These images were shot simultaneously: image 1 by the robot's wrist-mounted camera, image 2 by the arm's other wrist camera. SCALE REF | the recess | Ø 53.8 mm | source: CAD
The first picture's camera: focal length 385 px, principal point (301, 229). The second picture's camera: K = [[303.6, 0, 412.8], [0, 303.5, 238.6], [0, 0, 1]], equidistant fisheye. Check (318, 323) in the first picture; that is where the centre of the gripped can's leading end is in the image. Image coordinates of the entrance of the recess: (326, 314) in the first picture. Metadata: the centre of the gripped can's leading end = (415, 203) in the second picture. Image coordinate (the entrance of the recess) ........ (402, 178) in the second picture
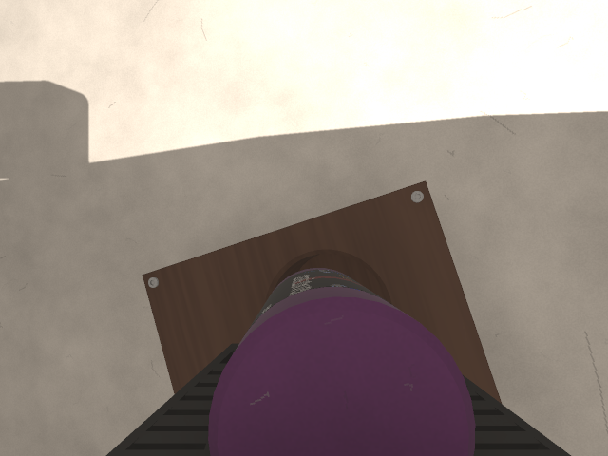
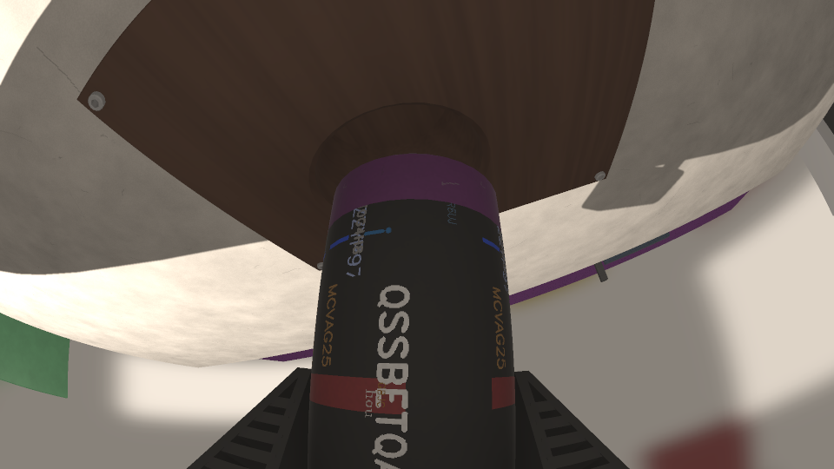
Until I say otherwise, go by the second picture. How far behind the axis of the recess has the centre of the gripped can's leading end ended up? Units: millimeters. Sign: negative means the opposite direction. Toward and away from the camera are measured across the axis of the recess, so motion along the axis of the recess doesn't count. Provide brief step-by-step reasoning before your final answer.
The second picture: leading end at (415, 203), recess at (402, 178)
The first picture: leading end at (318, 323), recess at (326, 314)
Let g be the gap along the axis, d the offset away from the second picture's camera, and s the offset to the right in the second picture
s ≈ 2.0 mm
In the second picture it looks 8.0 mm out along the axis: 0.77 g + 0.63 d - 0.01 s = 8.0
In the first picture it looks 5.0 mm out along the axis: 0.24 g - 0.7 d + 0.67 s = 5.0
Solving: g = 11.5 mm, d = -1.3 mm
Answer: -1.3
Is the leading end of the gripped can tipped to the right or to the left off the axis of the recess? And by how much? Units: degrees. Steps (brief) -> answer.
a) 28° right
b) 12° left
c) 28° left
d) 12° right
Leading end at (415, 203)
50 mm back along its center line: (412, 387)
If it were straight, that would be at (457, 382)
The difference has a component of 44.8 px to the left
At about 4.34 px/mm, that's 44.8 / 4.34 = 10.3 mm
Its tail end leans asin(10.3 / 50) = 12° that way, so its leading end points to the right
Answer: d
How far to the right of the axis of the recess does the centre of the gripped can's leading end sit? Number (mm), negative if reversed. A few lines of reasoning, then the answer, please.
Leading end at (415, 203), recess at (402, 178)
Gap along the axis ≈ 11.5 mm
Pushed straight in, it lands at (408, 173)
Its miss has a component of 6.6 px to the right
Scale that way ≈ 3.22 px/mm
Offset = 6.6 / 3.22 = 2.0 mm
Answer: 2.0
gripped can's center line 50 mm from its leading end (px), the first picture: (325, 358)
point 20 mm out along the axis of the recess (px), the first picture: (319, 324)
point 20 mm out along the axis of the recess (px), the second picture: (414, 232)
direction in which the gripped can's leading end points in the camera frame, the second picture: [0.01, -0.89, 0.45]
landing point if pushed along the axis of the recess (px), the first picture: (322, 317)
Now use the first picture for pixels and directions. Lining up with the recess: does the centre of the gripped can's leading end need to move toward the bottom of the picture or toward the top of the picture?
up
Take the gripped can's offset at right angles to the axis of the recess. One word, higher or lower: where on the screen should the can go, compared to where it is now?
higher
